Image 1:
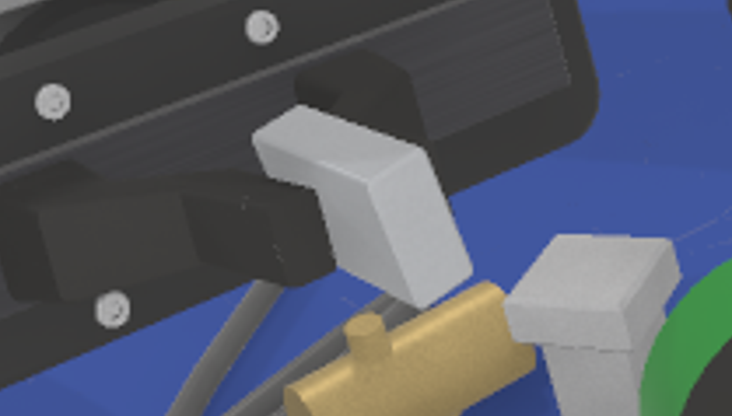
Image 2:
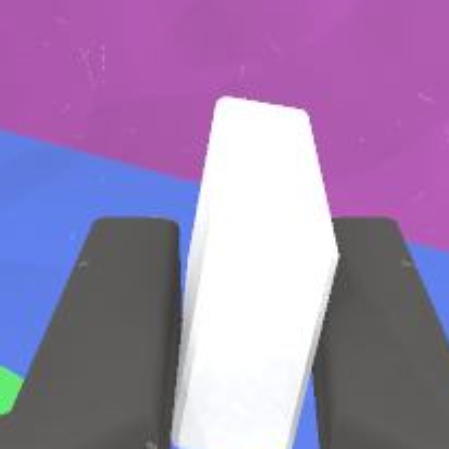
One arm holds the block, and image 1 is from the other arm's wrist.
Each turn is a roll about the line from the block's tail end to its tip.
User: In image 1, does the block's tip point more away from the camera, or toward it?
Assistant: Toward

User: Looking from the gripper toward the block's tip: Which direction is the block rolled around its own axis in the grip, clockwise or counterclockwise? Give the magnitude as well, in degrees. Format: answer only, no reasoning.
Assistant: Clockwise, 10°

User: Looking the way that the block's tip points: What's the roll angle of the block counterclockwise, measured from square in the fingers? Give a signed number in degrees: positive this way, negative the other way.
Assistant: -10
